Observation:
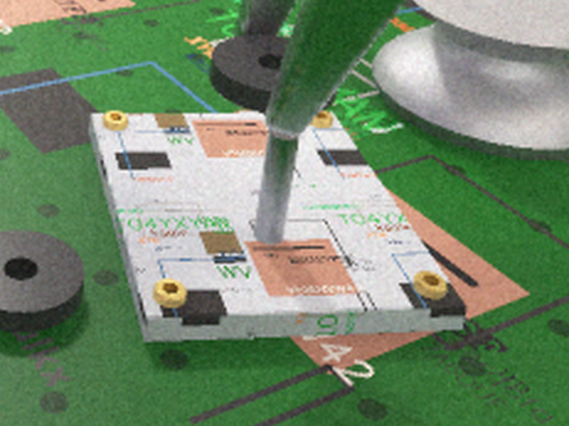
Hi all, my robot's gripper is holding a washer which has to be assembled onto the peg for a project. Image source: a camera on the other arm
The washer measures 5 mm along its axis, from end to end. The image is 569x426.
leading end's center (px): [272, 85]
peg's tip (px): [284, 131]
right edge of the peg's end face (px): [300, 134]
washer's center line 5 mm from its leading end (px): [275, 63]
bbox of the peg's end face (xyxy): [268, 123, 300, 139]
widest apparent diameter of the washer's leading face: 129 px
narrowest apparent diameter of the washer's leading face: 58 px
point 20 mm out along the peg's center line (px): [297, 44]
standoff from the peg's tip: 9.8 mm
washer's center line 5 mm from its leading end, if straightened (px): [275, 63]
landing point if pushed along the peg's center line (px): [266, 127]

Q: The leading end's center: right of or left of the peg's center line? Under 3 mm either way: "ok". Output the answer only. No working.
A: left

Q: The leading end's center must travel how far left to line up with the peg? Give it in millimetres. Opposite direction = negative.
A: -3.7

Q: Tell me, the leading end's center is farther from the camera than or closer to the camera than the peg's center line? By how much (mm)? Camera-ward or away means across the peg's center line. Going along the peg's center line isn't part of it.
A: farther, 0.4 mm
